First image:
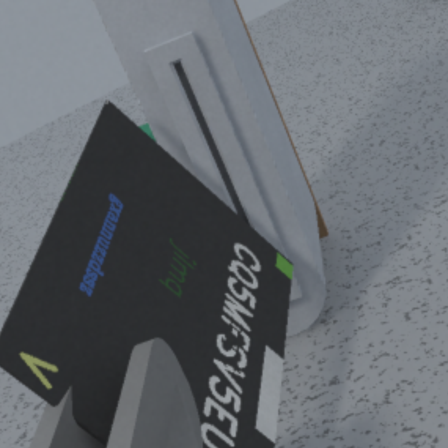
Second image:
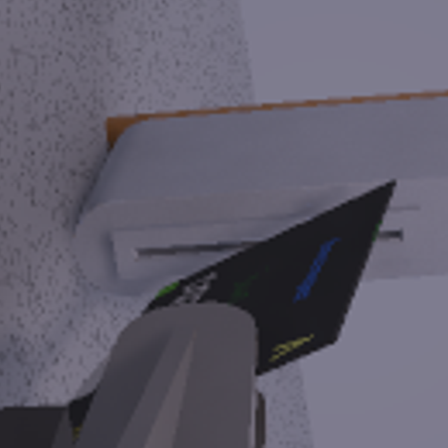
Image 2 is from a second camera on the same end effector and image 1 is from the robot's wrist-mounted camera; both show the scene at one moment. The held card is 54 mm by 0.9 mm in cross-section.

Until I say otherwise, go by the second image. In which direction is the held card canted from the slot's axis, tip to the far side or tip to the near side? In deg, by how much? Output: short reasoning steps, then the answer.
Tip at [275, 237]
30 mm back along its center line: [244, 284]
If it were straight, that would be at [268, 305]
The difference has a component of 16.1 px to the near side
At about 5.0 px/mm, that's 16.1 / 5.0 = 3.2 mm
Its rear end leans asin(3.2 / 30) = 6° that way, so its tip points to the far side
=> Far side, 6 degrees
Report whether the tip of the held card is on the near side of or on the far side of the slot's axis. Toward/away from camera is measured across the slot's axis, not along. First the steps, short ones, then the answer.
The second image: tip at [275, 237], slot at [266, 245]
The first image: tip at [202, 185], slot at [226, 180]
Let g be the gap along the axis, d the offset away from the second image's camera, and s the offset to the right in the second image
s ≈ 1.6 mm
In the second image it looks -1.8 mm out along the axis: 0.41 g + 0.91 d - 0.01 s = -1.8
In the first image it looks -4.9 mm across the axis (right is positive): 0.96 d - 0.26 s = -4.9
Solving: g = 6.0 mm, d = -4.7 mm
=> Near side
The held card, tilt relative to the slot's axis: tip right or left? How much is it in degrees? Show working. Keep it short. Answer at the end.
Tip at [275, 237]
30 mm back along its center line: [244, 284]
If it were straight, that would be at [268, 305]
The difference has a component of 25.7 px left
At about 5.6 px/mm, that's 25.7 / 5.6 = 4.6 mm
Its rear end leans asin(4.6 / 30) = 9° that way, so its tip points right
=> Right, 9 degrees
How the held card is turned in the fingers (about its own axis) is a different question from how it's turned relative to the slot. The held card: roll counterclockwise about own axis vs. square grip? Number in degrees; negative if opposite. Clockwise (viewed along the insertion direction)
24
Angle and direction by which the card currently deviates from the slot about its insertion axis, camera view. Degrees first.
23° counterclockwise
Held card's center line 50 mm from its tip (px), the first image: [168, 323]
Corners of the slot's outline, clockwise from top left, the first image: [174, 68], [181, 65], [274, 283], [268, 286]
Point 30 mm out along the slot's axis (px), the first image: [222, 230]
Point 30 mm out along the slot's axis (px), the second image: [258, 312]
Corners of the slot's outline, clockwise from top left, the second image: [139, 250], [395, 232], [396, 239], [140, 257]
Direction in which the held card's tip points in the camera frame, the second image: [0.14, -0.28, 0.95]
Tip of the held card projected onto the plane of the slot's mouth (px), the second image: [277, 225]
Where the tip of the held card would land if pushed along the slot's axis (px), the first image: [204, 176]
